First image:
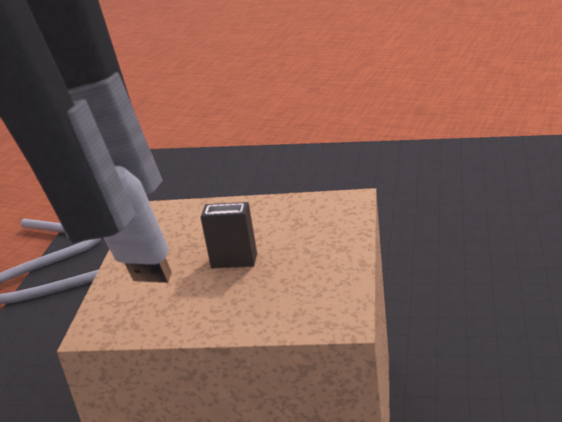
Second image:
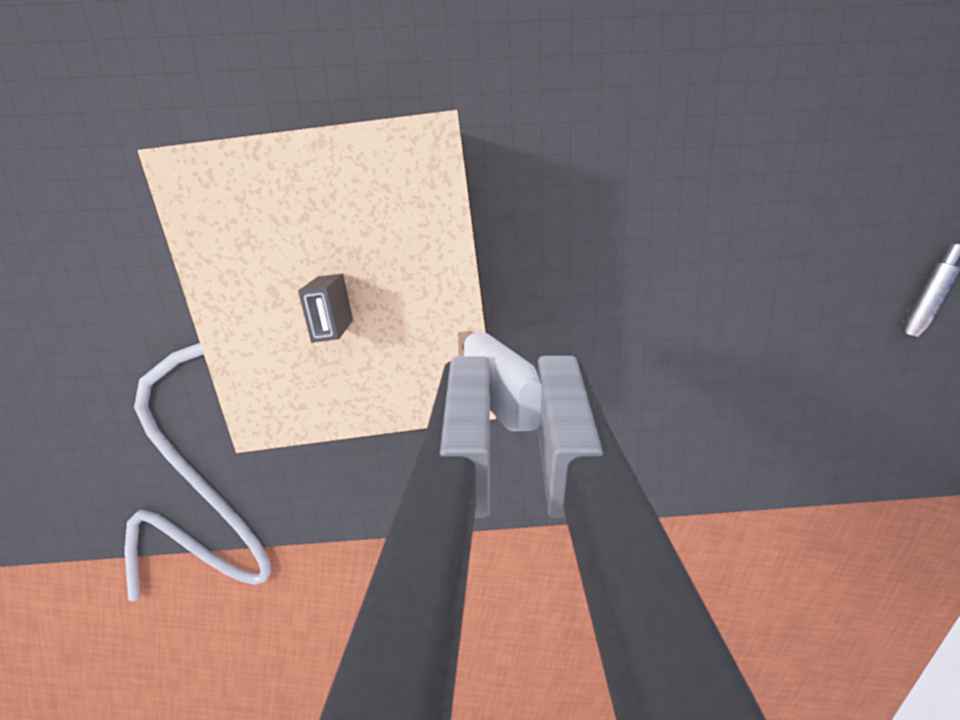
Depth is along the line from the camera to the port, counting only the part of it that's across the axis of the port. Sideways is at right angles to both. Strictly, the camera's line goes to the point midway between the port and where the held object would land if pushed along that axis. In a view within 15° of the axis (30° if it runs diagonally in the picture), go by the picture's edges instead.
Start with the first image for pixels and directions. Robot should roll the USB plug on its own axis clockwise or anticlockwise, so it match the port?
anticlockwise

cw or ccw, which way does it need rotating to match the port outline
ccw

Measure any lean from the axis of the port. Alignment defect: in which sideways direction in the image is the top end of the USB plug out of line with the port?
Left

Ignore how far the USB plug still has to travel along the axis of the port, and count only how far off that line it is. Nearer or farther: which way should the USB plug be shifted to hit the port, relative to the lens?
Farther

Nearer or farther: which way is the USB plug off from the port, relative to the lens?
Nearer

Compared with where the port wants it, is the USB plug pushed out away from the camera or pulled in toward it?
Pulled in

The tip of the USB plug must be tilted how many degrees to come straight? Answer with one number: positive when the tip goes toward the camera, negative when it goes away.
+16.7°

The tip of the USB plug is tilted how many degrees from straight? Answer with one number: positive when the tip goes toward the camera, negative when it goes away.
-16.7°

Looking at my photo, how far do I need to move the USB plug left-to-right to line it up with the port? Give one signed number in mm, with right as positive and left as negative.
+28 mm
